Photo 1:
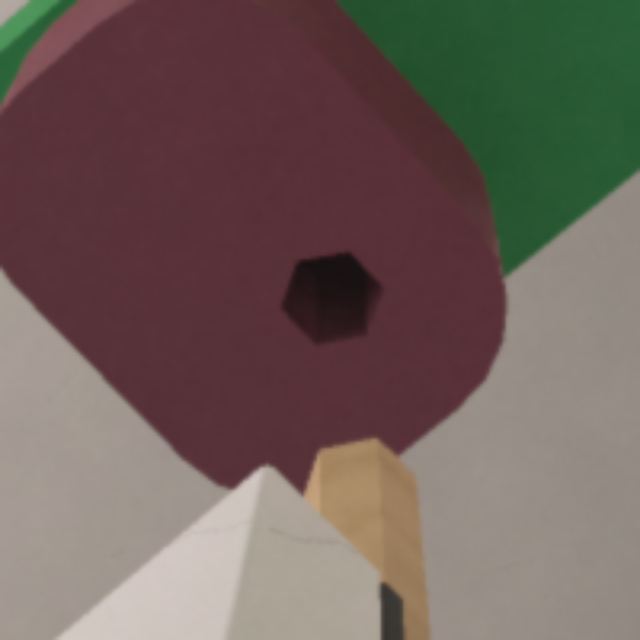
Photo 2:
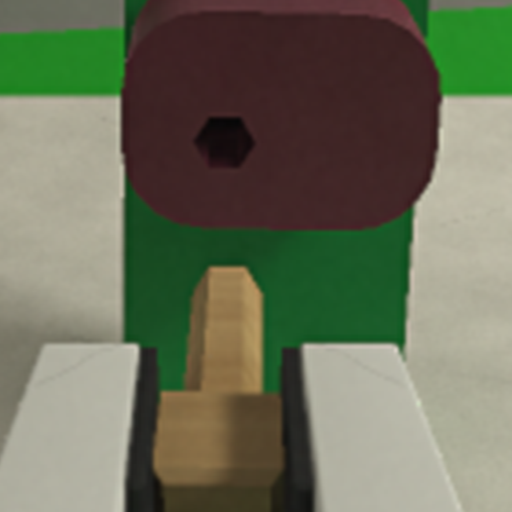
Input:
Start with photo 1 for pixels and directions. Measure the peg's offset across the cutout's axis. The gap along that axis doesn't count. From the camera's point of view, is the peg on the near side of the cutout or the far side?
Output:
The near side.
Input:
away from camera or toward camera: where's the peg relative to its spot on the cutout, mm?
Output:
toward camera, 2.3 mm
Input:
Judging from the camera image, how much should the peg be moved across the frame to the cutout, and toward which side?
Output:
2.2 mm toward the left
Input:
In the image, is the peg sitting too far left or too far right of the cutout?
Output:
Right
